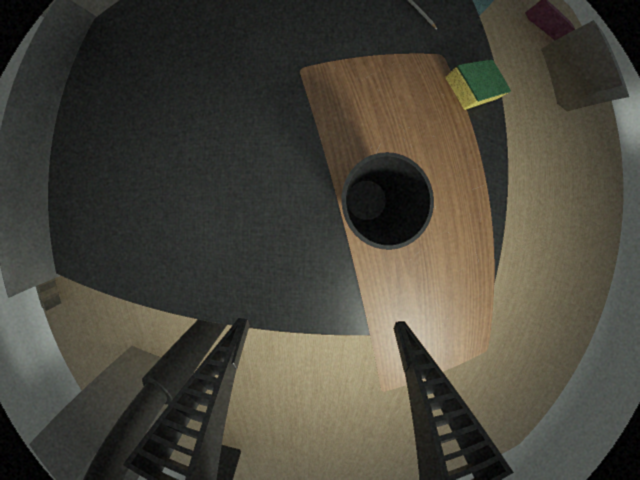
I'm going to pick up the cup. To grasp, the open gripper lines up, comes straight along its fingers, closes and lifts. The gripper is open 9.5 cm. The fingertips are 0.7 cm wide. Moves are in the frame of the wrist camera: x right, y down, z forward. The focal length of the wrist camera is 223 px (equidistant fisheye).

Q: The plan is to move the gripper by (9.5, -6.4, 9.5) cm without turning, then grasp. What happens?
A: A finger hits the cup on the way in.
